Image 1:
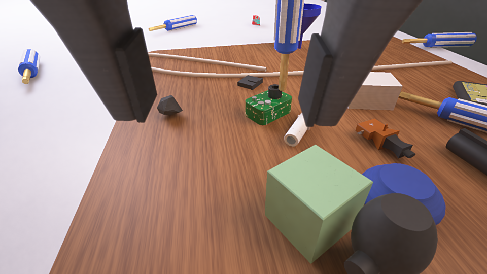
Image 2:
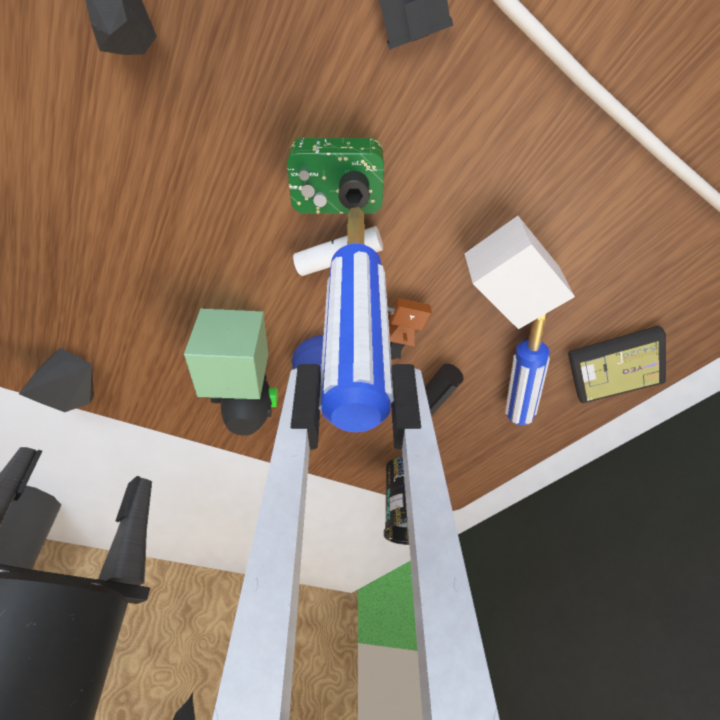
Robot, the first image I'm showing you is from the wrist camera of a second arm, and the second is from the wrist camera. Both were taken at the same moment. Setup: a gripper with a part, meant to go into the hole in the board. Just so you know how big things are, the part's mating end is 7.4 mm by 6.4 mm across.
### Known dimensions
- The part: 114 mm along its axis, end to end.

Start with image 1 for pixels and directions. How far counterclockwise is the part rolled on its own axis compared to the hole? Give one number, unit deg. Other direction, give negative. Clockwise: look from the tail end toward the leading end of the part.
+10
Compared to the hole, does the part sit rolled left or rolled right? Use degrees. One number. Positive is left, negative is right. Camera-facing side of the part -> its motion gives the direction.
-10
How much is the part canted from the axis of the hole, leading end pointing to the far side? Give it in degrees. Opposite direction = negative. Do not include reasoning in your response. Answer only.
0
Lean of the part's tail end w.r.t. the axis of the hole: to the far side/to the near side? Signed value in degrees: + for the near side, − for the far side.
0
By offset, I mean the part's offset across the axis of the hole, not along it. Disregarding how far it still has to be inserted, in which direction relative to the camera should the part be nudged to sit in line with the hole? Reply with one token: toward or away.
away
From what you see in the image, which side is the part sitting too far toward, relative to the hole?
The right
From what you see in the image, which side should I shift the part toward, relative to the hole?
The left
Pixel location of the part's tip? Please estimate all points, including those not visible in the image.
(282, 89)
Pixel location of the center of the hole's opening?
(275, 87)
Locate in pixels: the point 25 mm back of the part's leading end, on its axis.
(284, 64)
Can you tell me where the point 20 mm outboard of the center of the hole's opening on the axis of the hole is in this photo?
(276, 67)
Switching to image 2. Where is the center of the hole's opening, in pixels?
(354, 196)
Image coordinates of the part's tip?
(355, 213)
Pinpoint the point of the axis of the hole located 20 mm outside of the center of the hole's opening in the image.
(353, 219)
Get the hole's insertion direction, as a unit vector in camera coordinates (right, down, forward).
[0.00, -0.73, 0.69]
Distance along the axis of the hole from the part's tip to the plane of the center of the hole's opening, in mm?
0.2 mm
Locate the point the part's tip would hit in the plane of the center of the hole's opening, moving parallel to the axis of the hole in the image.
(355, 213)
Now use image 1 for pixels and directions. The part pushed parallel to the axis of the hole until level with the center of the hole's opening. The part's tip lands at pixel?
(282, 89)
